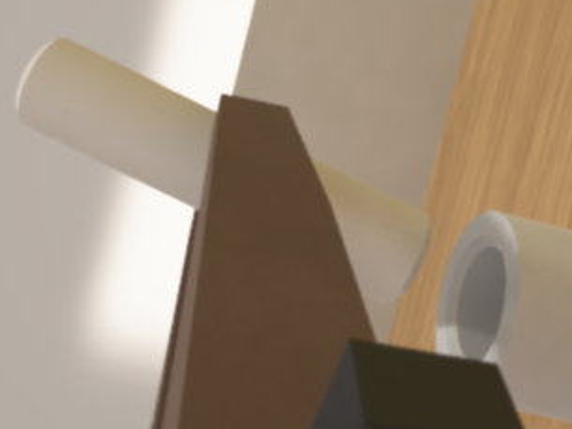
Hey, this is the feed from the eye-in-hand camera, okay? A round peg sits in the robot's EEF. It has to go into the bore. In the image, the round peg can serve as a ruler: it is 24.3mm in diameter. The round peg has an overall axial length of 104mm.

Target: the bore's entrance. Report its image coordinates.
(472, 300)

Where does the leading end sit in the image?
(411, 261)

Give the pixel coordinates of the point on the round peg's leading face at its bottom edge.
(394, 299)

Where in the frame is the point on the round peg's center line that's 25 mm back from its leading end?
(320, 216)

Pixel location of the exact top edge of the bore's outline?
(483, 244)

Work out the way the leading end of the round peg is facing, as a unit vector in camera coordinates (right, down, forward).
[0.90, 0.44, -0.04]

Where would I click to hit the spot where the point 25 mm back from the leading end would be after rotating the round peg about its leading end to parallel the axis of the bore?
(313, 238)

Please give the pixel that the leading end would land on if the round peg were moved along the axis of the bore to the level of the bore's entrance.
(451, 271)

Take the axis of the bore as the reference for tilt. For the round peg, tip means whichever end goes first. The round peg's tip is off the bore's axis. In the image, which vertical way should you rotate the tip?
Up

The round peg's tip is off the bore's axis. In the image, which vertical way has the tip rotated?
Down

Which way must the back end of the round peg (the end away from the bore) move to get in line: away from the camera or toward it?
Toward it

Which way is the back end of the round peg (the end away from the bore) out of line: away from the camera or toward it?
Away from the camera

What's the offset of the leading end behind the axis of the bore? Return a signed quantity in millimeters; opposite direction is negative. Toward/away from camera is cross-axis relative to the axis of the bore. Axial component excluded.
15.4
